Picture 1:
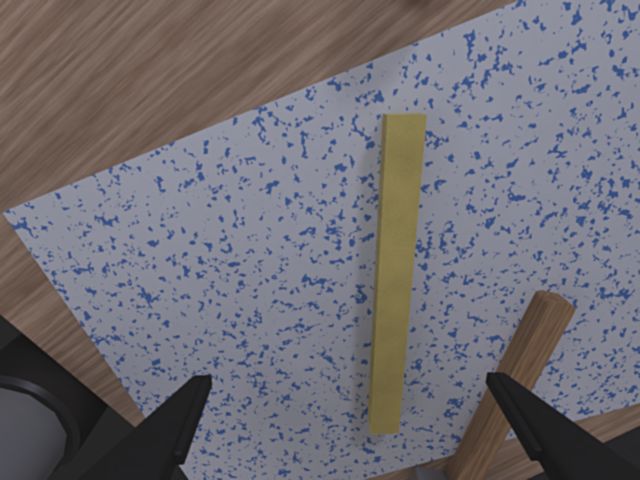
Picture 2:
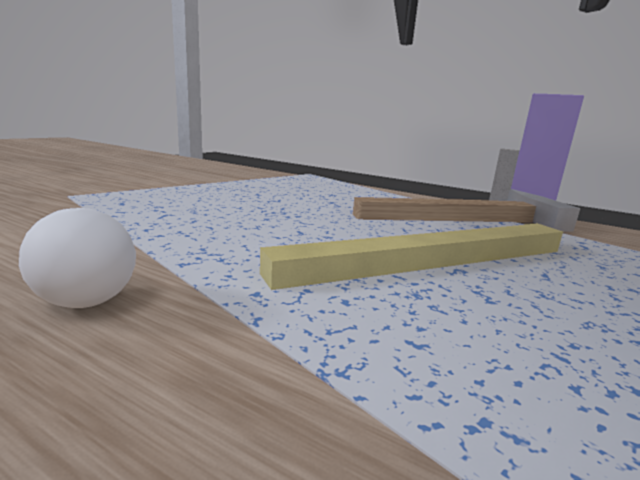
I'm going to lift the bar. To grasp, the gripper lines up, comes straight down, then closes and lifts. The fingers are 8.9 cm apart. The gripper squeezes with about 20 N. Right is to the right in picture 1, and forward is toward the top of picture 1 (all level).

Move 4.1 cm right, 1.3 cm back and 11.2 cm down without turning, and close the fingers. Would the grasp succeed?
Yes.

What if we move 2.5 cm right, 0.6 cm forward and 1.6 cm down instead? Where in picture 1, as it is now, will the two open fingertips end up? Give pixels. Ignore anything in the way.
[290, 333] and [538, 330]
